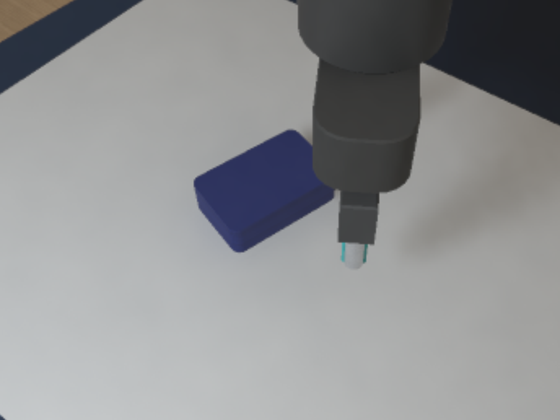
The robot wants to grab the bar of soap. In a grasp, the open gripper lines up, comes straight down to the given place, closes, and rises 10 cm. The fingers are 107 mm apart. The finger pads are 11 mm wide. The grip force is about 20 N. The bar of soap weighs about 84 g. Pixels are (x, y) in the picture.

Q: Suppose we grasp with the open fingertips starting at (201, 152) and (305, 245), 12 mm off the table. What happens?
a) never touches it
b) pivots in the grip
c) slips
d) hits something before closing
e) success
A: e
